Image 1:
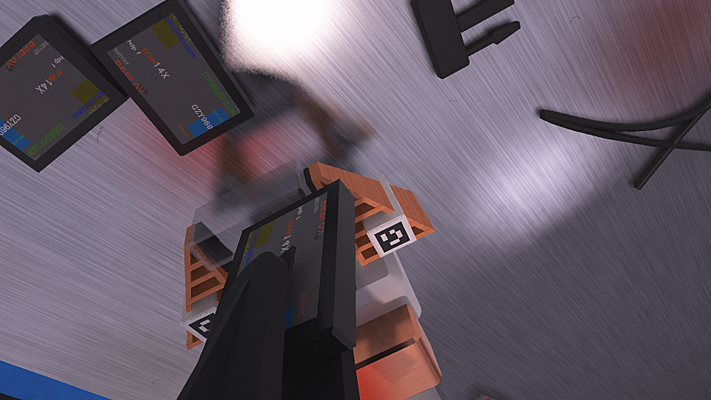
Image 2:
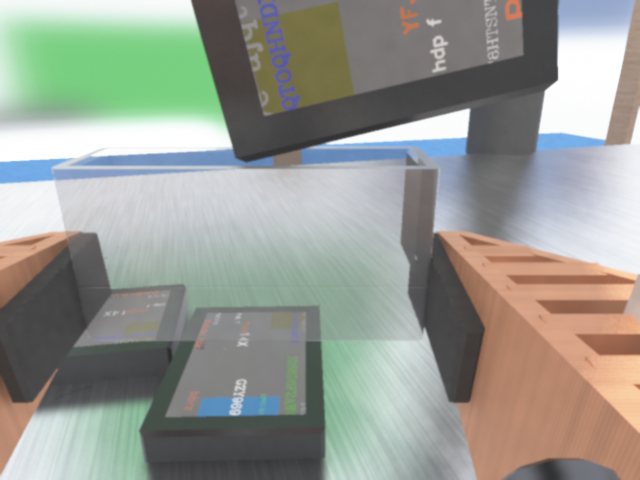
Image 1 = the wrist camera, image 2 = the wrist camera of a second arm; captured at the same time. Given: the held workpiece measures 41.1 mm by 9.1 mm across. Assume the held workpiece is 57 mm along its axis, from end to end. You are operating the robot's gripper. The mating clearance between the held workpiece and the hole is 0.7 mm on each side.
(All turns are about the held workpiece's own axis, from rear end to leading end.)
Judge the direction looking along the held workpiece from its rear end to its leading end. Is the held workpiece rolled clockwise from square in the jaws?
yes
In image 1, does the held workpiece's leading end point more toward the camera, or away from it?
away
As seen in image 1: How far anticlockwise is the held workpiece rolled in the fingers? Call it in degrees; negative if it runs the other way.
-13
